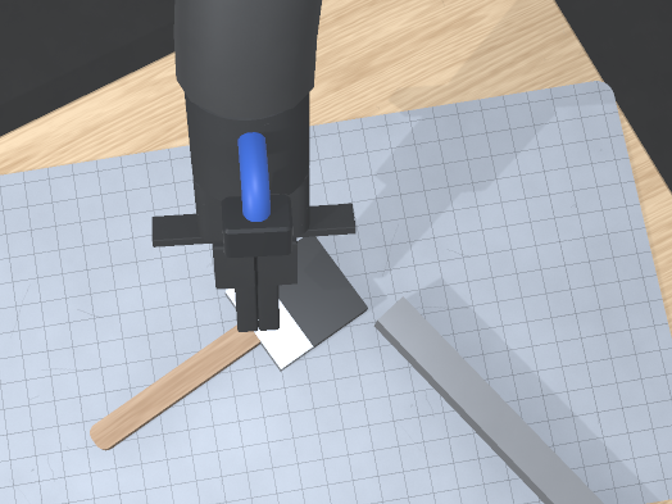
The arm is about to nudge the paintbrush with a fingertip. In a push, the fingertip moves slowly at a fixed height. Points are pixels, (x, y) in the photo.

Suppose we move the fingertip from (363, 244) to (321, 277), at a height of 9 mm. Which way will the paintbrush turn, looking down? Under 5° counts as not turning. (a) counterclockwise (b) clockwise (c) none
c

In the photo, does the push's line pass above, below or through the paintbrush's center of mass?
Through it

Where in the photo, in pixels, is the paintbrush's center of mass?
(252, 331)
